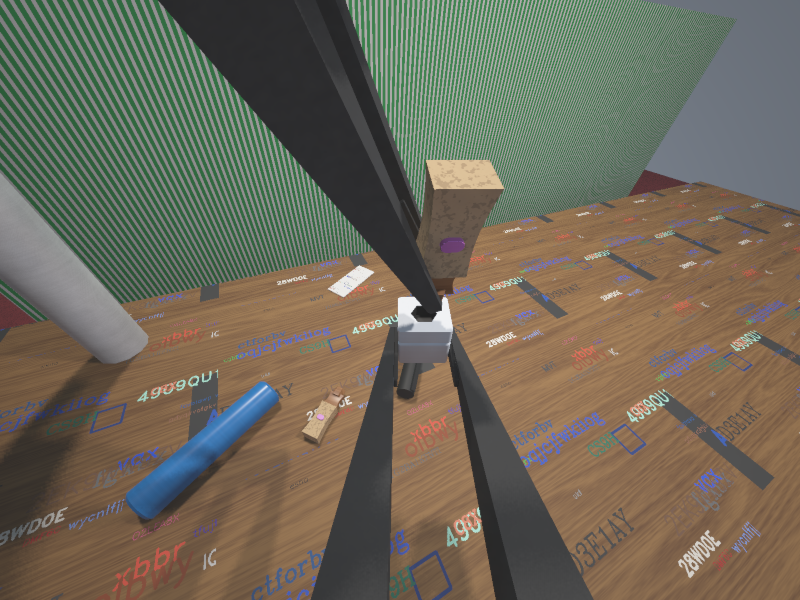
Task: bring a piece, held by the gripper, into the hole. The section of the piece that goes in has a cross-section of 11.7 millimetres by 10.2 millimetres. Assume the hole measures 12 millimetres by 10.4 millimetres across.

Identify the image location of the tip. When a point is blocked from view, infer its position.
[429, 297]

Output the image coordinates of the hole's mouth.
[423, 313]

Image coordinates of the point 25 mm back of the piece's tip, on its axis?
[441, 254]

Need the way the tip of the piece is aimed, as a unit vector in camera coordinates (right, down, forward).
[-0.06, 0.55, 0.83]

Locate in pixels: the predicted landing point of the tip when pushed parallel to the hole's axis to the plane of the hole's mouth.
[427, 320]

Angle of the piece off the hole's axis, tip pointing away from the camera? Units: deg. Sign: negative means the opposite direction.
13

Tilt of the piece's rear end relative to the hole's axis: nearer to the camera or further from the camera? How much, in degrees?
13 deg nearer

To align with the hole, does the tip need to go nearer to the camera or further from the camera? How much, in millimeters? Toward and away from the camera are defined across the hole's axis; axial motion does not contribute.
4 mm further

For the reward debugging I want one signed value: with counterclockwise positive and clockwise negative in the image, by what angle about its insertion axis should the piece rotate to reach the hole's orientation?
-6°

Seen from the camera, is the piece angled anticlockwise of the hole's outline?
Yes
